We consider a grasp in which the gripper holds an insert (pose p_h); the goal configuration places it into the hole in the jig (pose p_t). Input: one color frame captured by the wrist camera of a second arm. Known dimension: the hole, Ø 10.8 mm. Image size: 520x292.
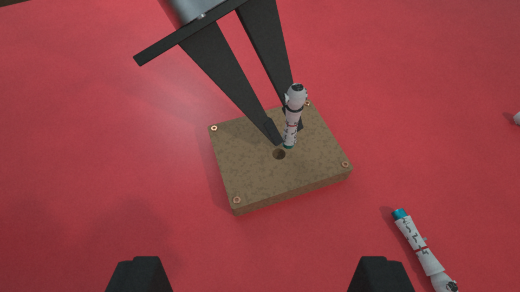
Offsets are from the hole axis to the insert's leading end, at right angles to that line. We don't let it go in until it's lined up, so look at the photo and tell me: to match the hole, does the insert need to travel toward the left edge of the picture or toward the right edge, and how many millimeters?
Toward the left edge, 6.4 mm
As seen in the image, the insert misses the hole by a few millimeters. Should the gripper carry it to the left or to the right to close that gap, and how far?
To the left, 6.4 mm
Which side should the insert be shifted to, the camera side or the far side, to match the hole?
The camera side, 4.9 mm.
